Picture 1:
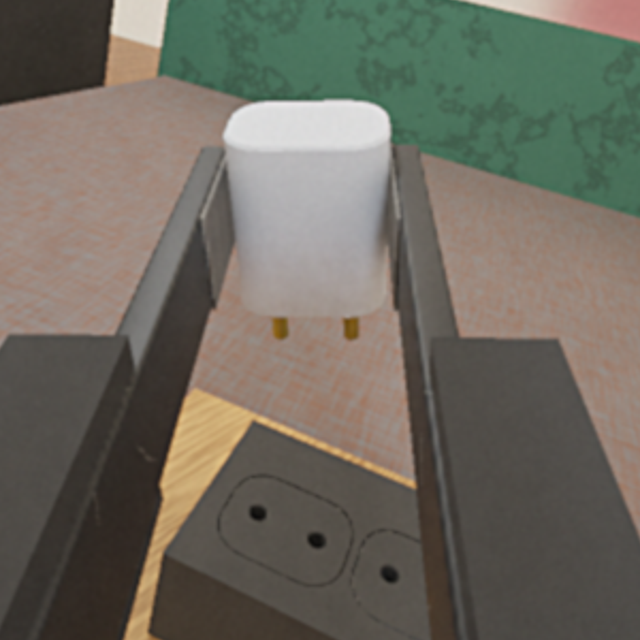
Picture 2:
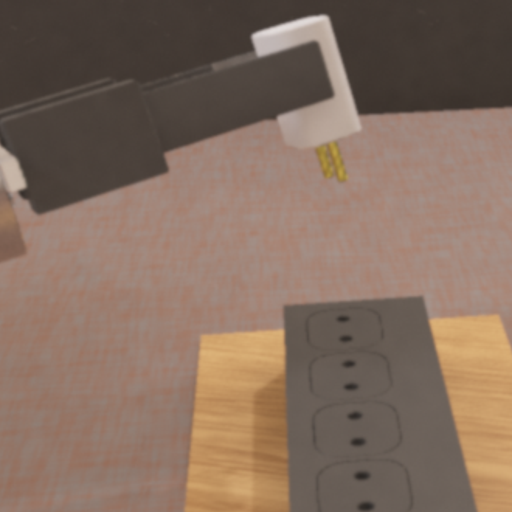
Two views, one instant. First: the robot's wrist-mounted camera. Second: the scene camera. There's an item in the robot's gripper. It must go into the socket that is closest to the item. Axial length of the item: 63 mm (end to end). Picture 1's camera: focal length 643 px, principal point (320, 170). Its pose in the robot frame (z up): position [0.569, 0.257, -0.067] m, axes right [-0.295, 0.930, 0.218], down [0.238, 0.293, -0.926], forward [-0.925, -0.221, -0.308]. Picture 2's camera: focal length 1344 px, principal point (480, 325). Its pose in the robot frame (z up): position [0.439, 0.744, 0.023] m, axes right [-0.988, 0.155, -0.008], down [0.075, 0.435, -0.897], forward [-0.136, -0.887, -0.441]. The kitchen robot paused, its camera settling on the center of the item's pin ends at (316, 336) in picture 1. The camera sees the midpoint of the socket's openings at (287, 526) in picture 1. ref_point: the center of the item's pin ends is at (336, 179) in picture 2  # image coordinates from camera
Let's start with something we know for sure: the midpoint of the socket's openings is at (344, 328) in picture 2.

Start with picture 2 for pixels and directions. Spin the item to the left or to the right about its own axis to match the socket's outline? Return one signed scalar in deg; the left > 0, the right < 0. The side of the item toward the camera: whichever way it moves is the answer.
17
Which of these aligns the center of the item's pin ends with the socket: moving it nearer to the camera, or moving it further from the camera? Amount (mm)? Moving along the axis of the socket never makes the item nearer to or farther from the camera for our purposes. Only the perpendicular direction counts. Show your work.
Picture 2: leading end at (336, 179), socket at (344, 328)
Picture 1: leading end at (316, 336), socket at (287, 526)
Let g be the gap along the axis, d the offset away from picture 2's camera, and s the offset to the right in picture 2
s ≈ 0.3 mm
In picture 2 it looks 60.1 mm out along the axis: 0.9 g + 0.44 d = 60.1
In picture 1 it looks -5.7 mm across the axis (right is positive): -0.98 d + 0.17 s = -5.7
Solving: g = 63.9 mm, d = 5.9 mm
Answer: Nearer, 5.9 mm
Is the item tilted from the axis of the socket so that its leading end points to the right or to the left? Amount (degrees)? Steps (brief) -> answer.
Leading end at (336, 179)
50 mm back along its center line: (298, 57)
If it were straight, that would be at (329, 56)
The difference has a component of 30.6 px to the left
At about 2.59 px/mm, that's 30.6 / 2.59 = 11.8 mm
Its tail end leans asin(11.8 / 50) = 14° that way, so its leading end points to the right
Answer: Right, 14 degrees
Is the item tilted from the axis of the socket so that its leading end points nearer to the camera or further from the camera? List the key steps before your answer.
If it were straight, the item would be seen about 70° from end-on
It's seen about 81° from end-on
Its tail end leans 81 - 70 = 11° further from the camera, so its leading end points nearer to the camera
Answer: Nearer
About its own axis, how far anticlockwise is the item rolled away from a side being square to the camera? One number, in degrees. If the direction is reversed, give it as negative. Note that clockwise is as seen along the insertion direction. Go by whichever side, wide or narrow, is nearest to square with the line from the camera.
15
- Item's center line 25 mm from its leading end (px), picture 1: (313, 260)
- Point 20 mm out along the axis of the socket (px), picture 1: (301, 473)
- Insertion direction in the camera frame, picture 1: [-0.22, 0.93, 0.31]
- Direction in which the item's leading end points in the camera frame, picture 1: [0.03, 0.88, 0.47]
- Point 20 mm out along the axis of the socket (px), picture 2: (341, 285)
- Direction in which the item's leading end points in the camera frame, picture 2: [0.26, 0.92, 0.29]
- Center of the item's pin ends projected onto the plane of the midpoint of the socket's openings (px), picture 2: (344, 322)
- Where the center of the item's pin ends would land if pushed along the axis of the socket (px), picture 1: (269, 516)
